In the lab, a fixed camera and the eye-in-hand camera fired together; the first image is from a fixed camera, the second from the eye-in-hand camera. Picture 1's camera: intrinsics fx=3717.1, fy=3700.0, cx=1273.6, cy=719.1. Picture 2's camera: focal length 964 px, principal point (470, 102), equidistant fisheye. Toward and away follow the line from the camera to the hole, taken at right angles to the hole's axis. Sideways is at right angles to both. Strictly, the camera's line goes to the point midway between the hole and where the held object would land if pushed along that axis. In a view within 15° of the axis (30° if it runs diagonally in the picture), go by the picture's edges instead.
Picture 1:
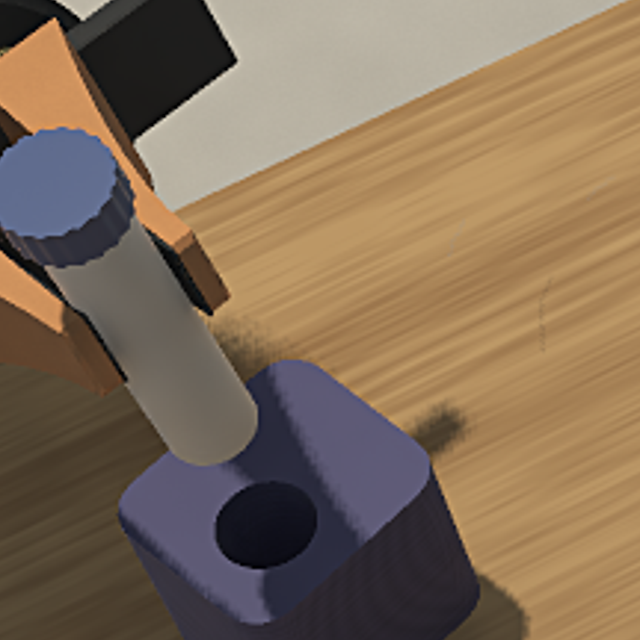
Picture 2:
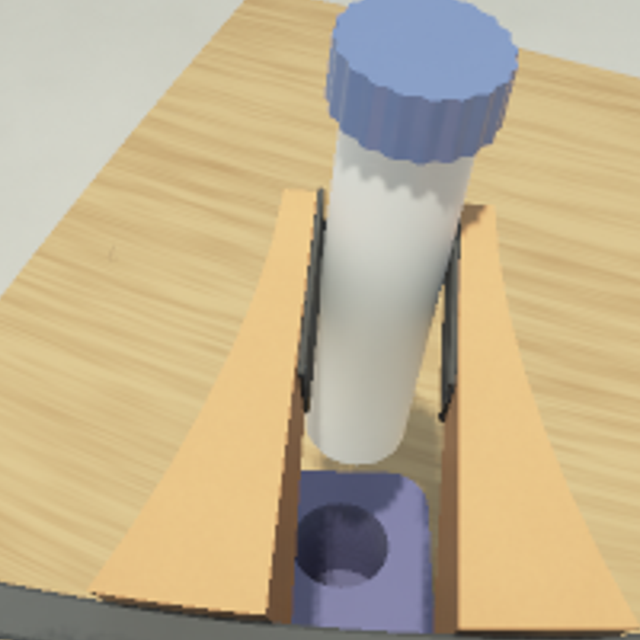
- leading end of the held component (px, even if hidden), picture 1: (213, 426)
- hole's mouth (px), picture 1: (265, 524)
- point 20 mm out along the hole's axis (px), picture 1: (237, 466)
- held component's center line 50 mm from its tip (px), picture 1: (110, 271)
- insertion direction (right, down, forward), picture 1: [0.01, 0.47, 0.88]
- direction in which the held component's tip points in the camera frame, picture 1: [0.07, 0.42, 0.90]
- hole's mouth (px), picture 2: (340, 544)
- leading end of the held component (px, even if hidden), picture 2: (354, 424)
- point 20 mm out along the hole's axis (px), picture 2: (340, 497)
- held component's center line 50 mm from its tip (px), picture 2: (394, 210)
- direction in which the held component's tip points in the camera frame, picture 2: [-0.19, 0.77, 0.61]
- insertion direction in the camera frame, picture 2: [-0.11, 0.78, 0.62]
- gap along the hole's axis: 38.8 mm
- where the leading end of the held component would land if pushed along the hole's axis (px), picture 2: (351, 528)
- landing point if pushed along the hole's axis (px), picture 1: (270, 543)
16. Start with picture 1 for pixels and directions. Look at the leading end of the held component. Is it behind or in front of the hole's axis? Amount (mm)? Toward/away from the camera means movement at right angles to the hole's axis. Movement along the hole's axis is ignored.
in front, 4.1 mm
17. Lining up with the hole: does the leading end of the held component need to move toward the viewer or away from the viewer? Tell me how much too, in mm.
away, 4.1 mm
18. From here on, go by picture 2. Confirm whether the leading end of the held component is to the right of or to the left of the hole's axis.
right
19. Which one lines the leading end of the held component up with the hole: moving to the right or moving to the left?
left
